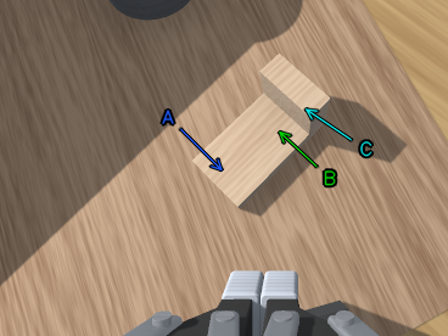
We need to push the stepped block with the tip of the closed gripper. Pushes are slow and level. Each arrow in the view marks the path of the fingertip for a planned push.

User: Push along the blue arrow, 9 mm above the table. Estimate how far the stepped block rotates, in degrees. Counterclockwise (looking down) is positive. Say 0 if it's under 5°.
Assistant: 29
